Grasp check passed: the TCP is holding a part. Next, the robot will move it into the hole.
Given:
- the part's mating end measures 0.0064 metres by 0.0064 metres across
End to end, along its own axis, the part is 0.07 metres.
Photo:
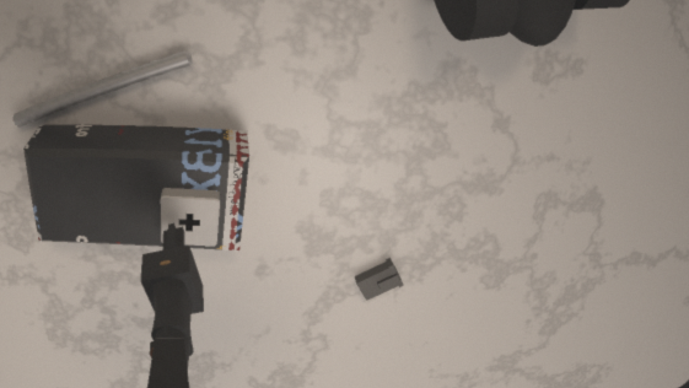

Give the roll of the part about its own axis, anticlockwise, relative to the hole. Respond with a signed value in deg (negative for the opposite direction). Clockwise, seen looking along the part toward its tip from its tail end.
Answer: 16

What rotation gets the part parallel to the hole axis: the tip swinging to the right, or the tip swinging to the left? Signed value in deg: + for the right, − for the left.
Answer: 4

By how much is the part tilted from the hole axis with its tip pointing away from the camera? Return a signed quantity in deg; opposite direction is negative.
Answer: -4

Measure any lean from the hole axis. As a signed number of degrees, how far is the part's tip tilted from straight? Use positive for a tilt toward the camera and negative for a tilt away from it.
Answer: +4°

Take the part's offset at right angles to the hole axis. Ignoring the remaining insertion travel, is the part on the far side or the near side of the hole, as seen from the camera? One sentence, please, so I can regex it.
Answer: It is on the far side.

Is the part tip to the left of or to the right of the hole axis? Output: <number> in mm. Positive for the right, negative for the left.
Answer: -4.5

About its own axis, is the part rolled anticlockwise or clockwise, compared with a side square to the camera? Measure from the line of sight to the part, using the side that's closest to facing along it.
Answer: Anticlockwise

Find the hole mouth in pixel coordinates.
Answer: (189, 222)

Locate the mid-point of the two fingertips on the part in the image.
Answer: (170, 370)

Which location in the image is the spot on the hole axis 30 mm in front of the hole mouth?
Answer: (183, 285)

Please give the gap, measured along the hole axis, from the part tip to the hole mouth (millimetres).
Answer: 3.3

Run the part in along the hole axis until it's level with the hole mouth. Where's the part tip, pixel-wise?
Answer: (174, 224)

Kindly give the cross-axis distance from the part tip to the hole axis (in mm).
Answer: 4.7

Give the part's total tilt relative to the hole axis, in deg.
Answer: 6
